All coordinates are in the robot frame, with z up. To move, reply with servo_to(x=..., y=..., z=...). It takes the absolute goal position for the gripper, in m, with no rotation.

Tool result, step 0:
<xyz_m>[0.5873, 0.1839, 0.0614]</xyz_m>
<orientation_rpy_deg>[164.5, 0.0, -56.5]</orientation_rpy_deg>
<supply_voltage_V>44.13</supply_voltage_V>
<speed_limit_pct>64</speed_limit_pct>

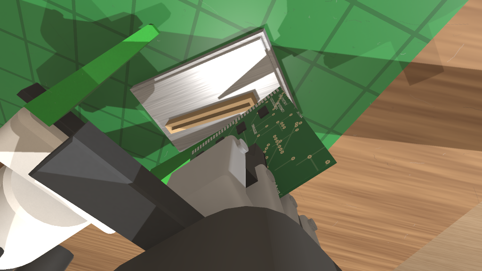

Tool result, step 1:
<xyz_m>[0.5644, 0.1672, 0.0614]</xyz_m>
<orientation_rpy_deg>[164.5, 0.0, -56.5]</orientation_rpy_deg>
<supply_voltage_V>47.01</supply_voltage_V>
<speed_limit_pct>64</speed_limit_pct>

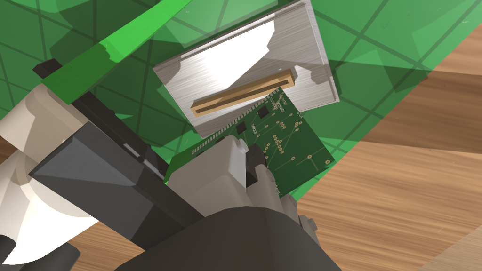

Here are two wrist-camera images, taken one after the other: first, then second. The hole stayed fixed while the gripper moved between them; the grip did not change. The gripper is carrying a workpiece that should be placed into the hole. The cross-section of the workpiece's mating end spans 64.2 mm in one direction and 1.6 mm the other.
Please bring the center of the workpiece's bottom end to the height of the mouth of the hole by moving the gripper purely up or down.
servo_to(x=0.5644, y=0.1672, z=0.0395)

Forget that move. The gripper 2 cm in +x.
servo_to(x=0.5844, y=0.1672, z=0.0614)

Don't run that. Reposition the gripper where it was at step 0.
servo_to(x=0.5873, y=0.1839, z=0.0614)
